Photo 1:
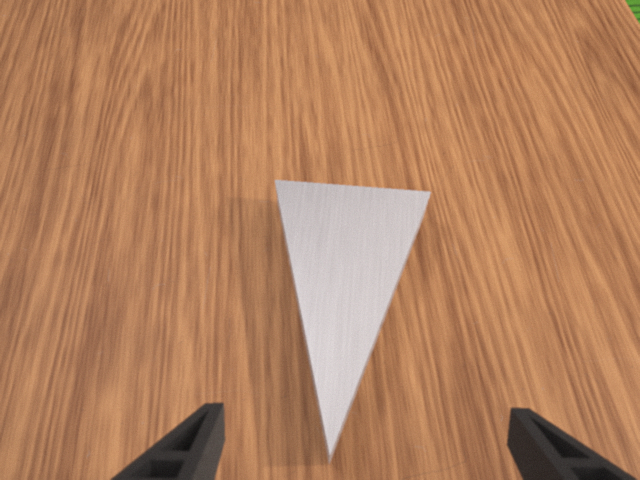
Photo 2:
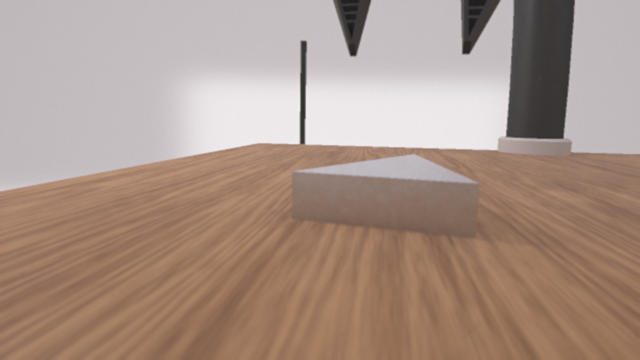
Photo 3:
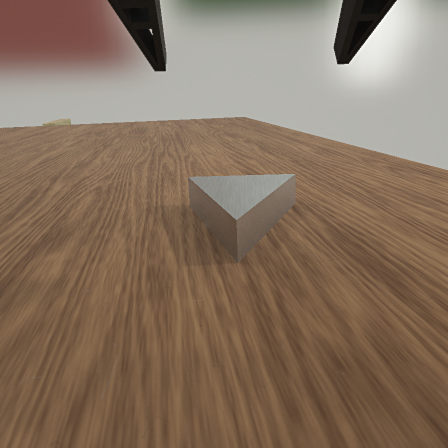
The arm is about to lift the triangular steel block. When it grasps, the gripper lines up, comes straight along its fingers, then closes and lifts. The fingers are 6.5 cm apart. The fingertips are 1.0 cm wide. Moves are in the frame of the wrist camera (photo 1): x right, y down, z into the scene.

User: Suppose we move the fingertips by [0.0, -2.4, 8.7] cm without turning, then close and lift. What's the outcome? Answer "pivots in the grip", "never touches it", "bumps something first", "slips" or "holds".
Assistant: slips

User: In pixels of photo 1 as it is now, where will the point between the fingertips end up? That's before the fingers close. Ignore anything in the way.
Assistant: [345, 285]

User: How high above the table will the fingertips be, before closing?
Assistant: 2.3 cm

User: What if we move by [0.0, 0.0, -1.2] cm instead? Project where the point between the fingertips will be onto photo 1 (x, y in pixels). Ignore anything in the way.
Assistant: [371, 444]

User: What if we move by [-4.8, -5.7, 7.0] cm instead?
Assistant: [216, 199]

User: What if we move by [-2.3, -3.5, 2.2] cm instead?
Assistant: [273, 264]

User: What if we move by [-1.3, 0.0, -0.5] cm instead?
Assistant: [309, 431]

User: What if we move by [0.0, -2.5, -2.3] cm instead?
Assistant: [377, 334]
